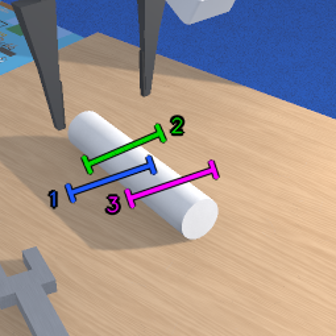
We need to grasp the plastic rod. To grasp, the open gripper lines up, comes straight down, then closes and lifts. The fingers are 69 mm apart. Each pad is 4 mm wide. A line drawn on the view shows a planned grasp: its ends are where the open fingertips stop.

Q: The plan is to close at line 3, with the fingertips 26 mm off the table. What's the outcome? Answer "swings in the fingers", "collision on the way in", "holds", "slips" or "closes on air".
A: slips
